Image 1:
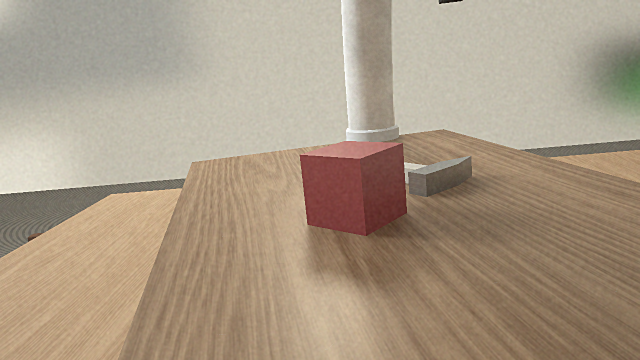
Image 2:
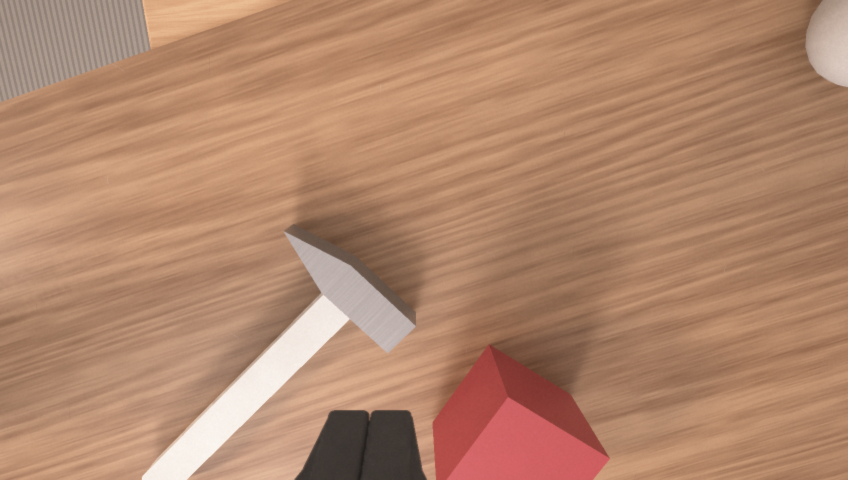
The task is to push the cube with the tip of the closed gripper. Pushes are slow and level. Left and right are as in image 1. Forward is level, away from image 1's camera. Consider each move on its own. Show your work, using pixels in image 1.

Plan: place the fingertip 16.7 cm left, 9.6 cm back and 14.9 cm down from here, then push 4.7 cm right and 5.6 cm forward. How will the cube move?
Center of mass: (354, 184)
Path: (276, 210) to (334, 187)
Looking along the push, its line passes 2.1 cm left of the center of mass.
Pushing on the left turns it clockwise.
Answer: It slides, and turns clockwise by about 45° (seen from above).

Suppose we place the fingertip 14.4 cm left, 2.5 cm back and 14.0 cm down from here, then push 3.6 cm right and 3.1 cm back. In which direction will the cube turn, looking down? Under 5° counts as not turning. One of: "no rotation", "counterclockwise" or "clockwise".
Center of mass: (354, 184)
Path: (307, 175) to (348, 179)
Looking along the push, its line passes 0.6 cm right of the center of mass.
Pushing on the right turns it counterclockwise.
Answer: counterclockwise

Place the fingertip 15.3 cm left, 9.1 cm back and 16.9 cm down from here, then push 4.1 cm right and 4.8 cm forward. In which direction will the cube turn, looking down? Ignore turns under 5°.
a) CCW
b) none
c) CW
Center of mass: (354, 184)
Path: (297, 231) to (345, 208)
Looking along the push, its line passes 1.3 cm left of the center of mass.
Pushing on the left turns it clockwise.
Answer: c

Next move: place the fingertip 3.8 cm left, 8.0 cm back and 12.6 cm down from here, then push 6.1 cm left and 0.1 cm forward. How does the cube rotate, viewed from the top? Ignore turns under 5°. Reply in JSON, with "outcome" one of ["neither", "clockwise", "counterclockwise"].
Center of mass: (354, 184)
Path: (435, 161) to (358, 168)
Looking along the push, its line passes 2.7 cm left of the center of mass.
Pushing on the left turns it clockwise.
Answer: {"outcome": "clockwise"}

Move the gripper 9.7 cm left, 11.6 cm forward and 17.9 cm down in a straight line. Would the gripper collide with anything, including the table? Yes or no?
Path of the gripper's tip: (451, 1) to (351, 176)
Height above the table: 17.7 cm to -0.2 cm
After 21.1 cm, a finger hits the hammer at (356, 161).
Answer: Yes
